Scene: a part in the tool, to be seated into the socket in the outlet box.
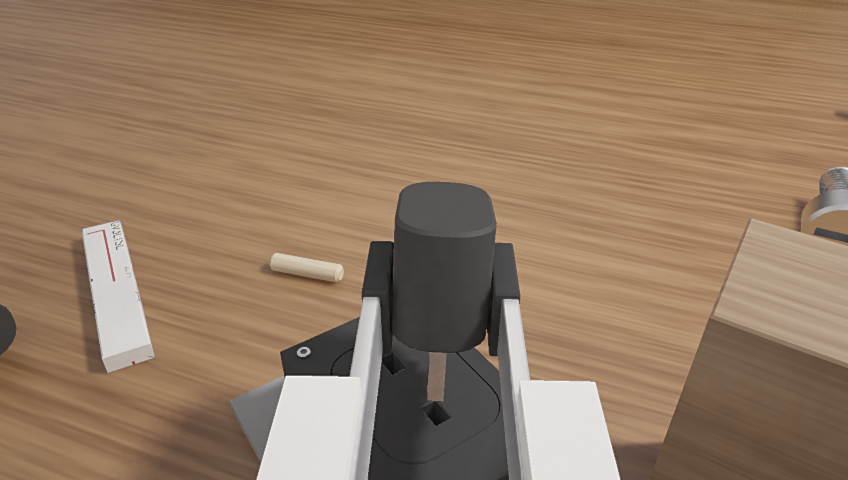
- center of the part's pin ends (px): (435, 369)
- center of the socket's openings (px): (413, 386)
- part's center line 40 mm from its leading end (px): (443, 232)
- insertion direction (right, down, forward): [-0.01, 0.81, 0.58]
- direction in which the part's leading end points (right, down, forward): [-0.04, 0.92, 0.38]
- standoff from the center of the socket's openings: 12 mm
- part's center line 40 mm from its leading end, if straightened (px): (438, 250)
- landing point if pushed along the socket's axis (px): (434, 398)
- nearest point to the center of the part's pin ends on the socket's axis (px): (413, 358)

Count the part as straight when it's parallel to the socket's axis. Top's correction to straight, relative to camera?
13.0° toward the camera.

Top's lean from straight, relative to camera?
13.0° away from the camera.

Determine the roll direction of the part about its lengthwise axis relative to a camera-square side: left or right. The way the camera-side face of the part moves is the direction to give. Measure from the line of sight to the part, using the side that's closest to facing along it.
right

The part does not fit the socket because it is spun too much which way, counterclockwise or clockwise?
clockwise

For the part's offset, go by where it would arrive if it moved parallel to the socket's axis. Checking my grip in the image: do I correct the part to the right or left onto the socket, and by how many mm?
Left, 6 mm

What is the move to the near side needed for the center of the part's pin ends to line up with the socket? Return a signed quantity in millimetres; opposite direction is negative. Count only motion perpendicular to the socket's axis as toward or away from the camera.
-4

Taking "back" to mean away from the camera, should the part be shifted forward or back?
back

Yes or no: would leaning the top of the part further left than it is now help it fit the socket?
yes

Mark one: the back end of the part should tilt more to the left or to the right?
left
